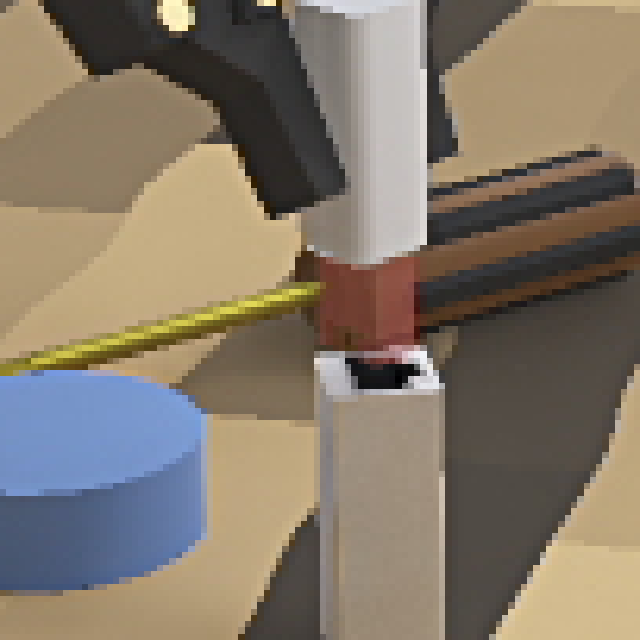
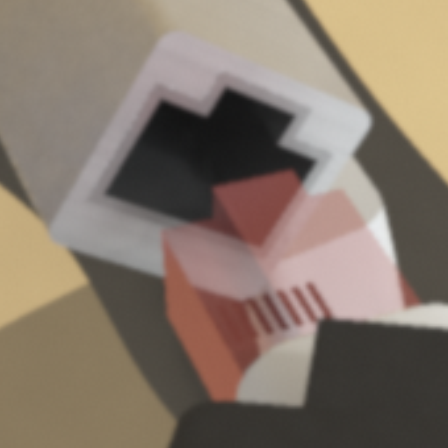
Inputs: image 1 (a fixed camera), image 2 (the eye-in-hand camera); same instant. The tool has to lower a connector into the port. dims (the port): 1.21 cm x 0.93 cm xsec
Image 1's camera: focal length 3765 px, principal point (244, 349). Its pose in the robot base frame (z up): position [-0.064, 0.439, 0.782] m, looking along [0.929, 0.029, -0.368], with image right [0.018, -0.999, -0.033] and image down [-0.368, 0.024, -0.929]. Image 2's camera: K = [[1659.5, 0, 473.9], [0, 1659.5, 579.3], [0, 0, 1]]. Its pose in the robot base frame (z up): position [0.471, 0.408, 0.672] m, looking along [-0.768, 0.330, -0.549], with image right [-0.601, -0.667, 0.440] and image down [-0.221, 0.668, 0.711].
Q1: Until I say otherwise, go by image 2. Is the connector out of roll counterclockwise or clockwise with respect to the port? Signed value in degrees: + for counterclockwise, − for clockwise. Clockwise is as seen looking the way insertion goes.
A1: 34
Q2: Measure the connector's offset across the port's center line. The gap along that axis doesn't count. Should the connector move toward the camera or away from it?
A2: toward
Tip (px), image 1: (366, 350)
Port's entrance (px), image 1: (377, 372)
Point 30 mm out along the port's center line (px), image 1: (372, 161)
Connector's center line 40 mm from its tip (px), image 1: (359, 64)
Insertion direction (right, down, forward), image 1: [0.03, 0.93, 0.37]
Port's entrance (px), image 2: (213, 176)
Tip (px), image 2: (253, 250)
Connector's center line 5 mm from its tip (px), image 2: (283, 300)
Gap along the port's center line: 4.2 mm
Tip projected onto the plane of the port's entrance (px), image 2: (228, 209)
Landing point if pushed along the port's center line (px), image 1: (367, 379)
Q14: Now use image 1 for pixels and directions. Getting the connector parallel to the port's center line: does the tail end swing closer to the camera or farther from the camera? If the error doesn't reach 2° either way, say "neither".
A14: neither
